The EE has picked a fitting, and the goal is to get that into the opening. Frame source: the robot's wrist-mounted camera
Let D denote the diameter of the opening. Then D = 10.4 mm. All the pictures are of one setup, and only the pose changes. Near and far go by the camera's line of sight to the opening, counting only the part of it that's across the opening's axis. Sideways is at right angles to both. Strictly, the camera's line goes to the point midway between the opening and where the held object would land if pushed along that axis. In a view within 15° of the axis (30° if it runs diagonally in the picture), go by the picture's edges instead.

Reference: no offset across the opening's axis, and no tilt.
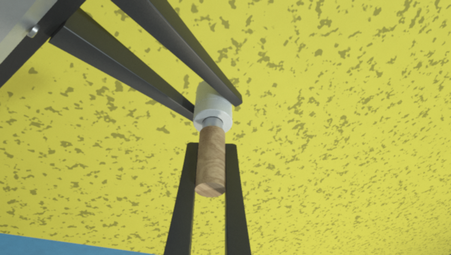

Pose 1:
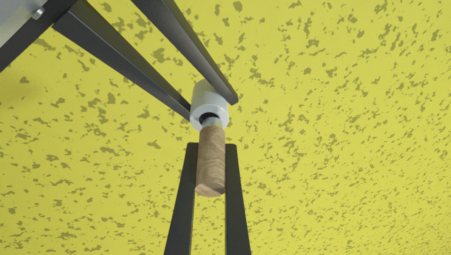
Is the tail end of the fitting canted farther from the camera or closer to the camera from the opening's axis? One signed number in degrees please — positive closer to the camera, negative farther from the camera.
-6
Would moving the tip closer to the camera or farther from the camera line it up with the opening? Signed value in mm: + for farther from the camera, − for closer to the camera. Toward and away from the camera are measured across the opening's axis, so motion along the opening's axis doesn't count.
-1
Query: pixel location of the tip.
(212, 123)

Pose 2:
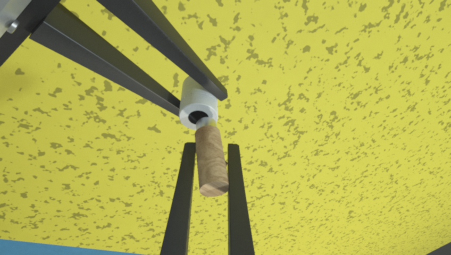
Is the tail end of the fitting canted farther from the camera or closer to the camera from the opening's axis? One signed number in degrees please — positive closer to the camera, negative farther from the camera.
1
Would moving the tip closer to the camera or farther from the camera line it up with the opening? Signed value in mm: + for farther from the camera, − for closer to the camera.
0
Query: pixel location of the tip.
(206, 123)

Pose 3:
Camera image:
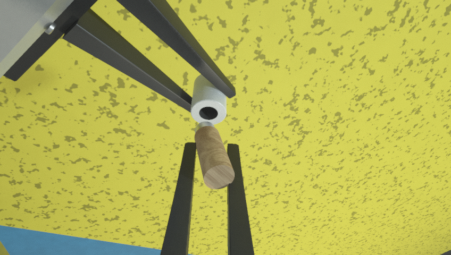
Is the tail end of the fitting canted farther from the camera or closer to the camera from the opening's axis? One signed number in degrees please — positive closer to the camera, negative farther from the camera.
18
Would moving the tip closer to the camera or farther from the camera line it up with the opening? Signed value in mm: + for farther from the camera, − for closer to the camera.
2
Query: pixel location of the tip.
(204, 129)

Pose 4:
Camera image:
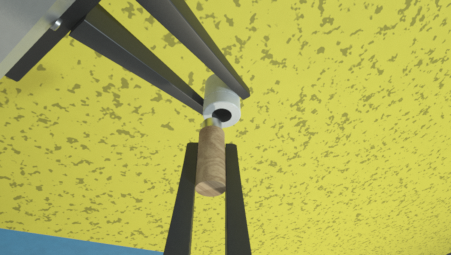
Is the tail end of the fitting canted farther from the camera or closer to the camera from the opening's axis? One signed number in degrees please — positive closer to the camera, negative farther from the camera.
2
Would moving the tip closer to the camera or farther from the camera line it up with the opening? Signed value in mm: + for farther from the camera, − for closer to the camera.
0
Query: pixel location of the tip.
(212, 124)

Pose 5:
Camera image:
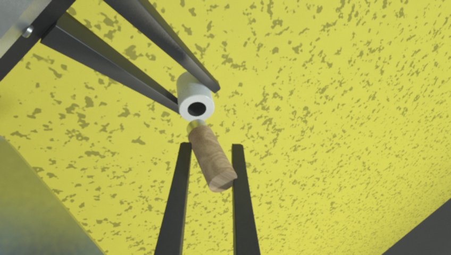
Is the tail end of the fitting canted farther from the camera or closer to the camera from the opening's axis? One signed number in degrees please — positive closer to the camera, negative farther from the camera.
3
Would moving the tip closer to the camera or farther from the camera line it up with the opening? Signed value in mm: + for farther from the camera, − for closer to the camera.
2
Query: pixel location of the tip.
(196, 126)

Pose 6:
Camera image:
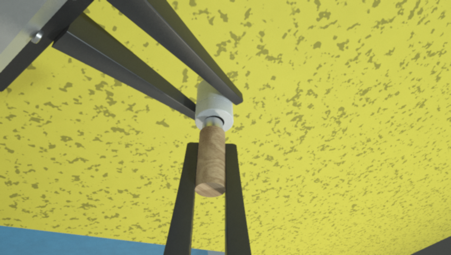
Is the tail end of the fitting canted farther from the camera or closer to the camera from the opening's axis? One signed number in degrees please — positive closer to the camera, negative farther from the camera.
2
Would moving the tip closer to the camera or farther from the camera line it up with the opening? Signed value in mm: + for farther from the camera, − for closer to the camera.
1
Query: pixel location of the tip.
(212, 123)

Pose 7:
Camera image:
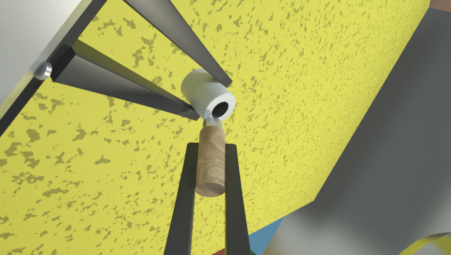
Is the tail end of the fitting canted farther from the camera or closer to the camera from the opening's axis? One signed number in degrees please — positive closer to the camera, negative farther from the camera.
18
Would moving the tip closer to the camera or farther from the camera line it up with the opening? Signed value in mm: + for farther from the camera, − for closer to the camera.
0
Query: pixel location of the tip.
(212, 123)
